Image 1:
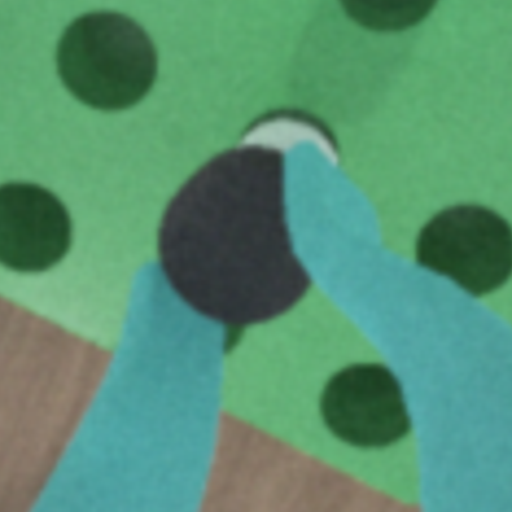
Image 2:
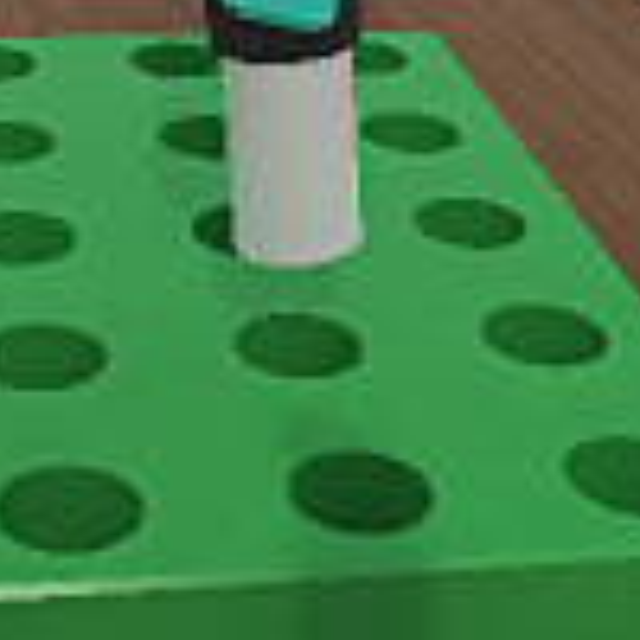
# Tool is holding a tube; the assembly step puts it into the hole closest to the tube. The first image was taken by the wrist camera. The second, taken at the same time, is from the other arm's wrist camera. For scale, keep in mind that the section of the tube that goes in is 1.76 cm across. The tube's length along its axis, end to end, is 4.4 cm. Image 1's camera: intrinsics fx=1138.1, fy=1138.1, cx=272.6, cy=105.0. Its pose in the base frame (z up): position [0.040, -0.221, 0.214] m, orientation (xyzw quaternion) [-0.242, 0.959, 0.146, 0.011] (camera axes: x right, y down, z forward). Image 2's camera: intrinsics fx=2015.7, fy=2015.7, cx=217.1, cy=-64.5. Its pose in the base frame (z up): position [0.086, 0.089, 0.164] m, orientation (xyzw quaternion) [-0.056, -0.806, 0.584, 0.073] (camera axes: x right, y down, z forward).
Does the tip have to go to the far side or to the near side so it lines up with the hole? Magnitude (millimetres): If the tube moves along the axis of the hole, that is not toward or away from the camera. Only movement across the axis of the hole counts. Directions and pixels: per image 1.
2 mm to the far side
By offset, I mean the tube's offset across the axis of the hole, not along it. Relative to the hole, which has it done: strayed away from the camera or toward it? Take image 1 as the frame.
toward
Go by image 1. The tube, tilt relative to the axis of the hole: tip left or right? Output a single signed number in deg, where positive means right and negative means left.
+4.8
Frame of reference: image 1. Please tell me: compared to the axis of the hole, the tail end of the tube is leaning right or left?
Left
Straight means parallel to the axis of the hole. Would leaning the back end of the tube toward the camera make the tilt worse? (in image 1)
Yes
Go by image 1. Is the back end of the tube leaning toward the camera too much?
Yes
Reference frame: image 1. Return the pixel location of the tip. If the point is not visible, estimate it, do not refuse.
[285, 172]
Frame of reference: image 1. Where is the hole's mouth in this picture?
[288, 157]
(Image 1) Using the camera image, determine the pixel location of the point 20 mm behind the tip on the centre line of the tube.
[267, 201]
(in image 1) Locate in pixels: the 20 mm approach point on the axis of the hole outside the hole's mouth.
[278, 196]
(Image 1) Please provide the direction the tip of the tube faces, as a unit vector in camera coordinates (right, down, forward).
[0.15, -0.16, 0.98]
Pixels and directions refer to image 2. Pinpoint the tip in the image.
[298, 246]
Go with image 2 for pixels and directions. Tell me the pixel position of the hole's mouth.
[297, 344]
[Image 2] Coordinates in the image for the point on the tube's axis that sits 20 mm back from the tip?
[289, 111]
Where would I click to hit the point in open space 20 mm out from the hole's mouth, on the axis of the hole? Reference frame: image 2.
[307, 216]
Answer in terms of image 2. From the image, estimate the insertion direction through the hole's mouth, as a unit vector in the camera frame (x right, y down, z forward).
[-0.05, 0.95, 0.31]
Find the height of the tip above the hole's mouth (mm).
14
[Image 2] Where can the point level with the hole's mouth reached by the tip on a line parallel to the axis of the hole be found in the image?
[291, 336]
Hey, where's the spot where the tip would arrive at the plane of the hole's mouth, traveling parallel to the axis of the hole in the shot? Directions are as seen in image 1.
[292, 145]
